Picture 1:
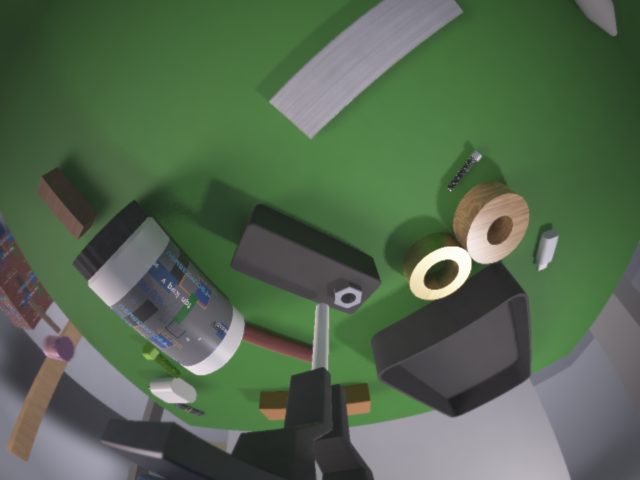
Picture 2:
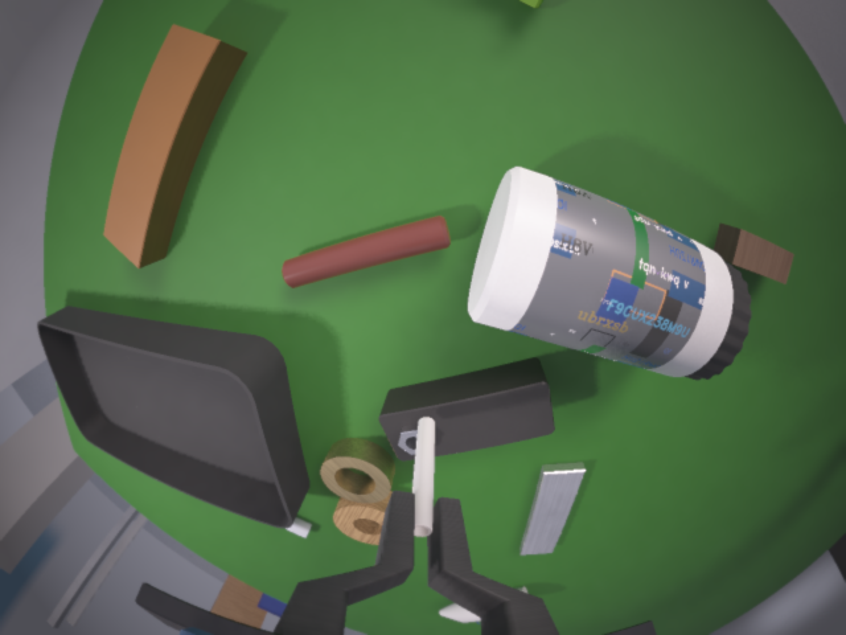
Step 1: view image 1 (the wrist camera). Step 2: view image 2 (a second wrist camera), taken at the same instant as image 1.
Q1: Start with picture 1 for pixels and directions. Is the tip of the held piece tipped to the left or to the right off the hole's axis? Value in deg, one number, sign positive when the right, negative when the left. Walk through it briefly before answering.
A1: Tip at [322, 307]
30 mm back along its center line: [320, 355]
If it were straight, that would be at [325, 356]
The difference has a component of 5.1 px to the left
At about 2.27 px/mm, that's 5.1 / 2.27 = 2.2 mm
Its tail end leans asin(2.2 / 30) = 4° that way, so its tip points to the right
Answer: 4
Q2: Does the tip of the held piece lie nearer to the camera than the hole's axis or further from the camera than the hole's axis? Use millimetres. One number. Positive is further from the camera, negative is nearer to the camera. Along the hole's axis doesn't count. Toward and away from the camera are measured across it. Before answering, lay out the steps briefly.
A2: Picture 1: tip at [322, 307], hole at [348, 298]
Picture 2: tip at [426, 423], hole at [414, 443]
Let g be the gap along the axis, d the offset away from picture 1's camera, and s the offset to the right in picture 1
s ≈ -13.8 mm
In picture 1 it looks 2.5 mm out along the axis: 0.73 g + 0.69 d + 0.05 s = 2.5
In picture 2 it looks -8.9 mm out along the axis: 0.7 g - 0.32 d + 0.64 s = -8.9
Solving: g = 1.4 mm, d = 3.2 mm
Answer: 3.2
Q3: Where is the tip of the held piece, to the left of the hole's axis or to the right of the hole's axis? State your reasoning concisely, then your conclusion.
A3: Tip at [322, 307], hole at [348, 298]
Gap along the axis ≈ 1.4 mm
Pushed straight in, it lands at [322, 305]
Its miss has a component of 26.7 px to the left
Scale that way ≈ 1.93 px/mm
Offset = 26.7 / 1.93 = 13.8 mm
Answer: left
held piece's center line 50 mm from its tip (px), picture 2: [421, 523]
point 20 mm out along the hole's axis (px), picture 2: [407, 477]
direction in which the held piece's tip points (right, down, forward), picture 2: [0.04, -0.35, 0.93]
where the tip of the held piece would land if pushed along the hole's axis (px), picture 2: [426, 421]
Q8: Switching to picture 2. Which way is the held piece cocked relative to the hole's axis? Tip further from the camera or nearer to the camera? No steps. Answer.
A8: further
